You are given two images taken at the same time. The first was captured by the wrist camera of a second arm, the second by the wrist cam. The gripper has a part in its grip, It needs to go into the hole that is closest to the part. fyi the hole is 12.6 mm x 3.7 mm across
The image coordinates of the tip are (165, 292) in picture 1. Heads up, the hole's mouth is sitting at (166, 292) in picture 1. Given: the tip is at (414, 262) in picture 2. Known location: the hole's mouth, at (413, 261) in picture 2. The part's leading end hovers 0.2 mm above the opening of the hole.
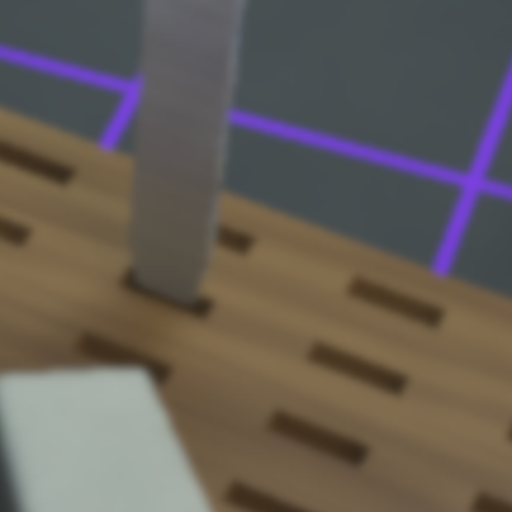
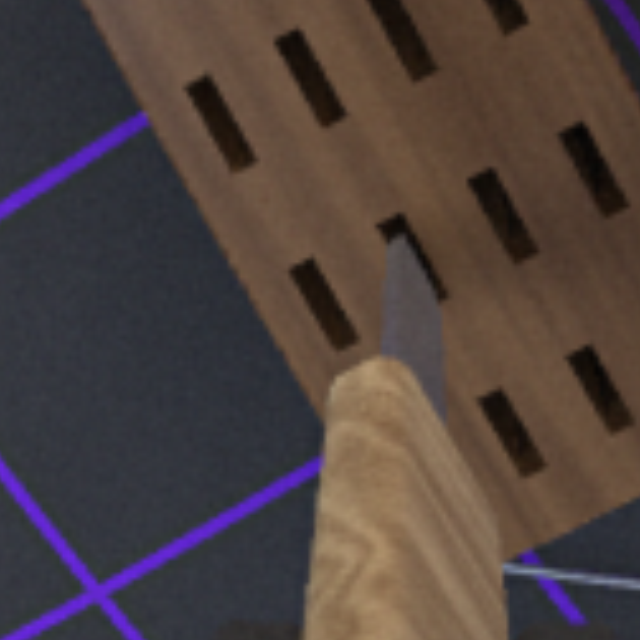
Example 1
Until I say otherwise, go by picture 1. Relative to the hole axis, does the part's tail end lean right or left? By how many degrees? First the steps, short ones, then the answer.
Tip at (165, 292)
30 mm back along its center line: (182, 118)
If it were straight, that would be at (182, 118)
The difference has a component of 0.1 px right
At about 8.67 px/mm, that's 0.1 / 8.67 = 0.0 mm
Its tail end leans asin(0.0 / 30) = 0° that way
=> 0°
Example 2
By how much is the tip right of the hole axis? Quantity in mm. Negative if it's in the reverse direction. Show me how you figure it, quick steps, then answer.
Tip at (165, 292), hole at (166, 292)
Gap along the axis ≈ 0.2 mm
Pushed straight in, it lands at (165, 293)
Its miss has a component of 0.8 px left
Scale that way ≈ 7.87 px/mm
Offset = 0.8 / 7.87 = 0.1 mm
=> -0.1
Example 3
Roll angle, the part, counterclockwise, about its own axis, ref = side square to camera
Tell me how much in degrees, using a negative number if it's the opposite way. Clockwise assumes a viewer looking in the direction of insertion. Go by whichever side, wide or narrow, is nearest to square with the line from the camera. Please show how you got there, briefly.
Across its tip, its midline runs from (138, 281) to (192, 303)
Square to the camera, that would run from (135, 289) to (195, 294)
So it's rolled about 22° clockwise
=> -22
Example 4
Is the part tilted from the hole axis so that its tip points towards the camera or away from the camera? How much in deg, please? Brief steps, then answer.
Tip at (165, 292)
30 mm back along its center line: (182, 118)
If it were straight, that would be at (182, 118)
The difference has a component of 0.0 px away from the camera
At about 6.05 px/mm, that's 0.0 / 6.05 = 0.0 mm
Its tail end leans asin(0.0 / 30) = 0° that way
=> 0°
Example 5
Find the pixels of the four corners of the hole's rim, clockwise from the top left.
(128, 266), (217, 301), (205, 320), (115, 284)
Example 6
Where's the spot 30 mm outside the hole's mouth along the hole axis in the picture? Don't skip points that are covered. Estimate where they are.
(183, 119)
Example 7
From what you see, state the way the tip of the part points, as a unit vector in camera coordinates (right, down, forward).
[0.01, 0.58, 0.82]
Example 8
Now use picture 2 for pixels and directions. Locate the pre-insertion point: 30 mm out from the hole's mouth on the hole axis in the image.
(413, 343)
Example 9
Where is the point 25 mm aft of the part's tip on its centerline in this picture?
(414, 329)
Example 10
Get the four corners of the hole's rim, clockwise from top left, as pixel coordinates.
(375, 225), (402, 211), (450, 297), (424, 310)
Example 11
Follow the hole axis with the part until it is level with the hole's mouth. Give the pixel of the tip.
(414, 261)
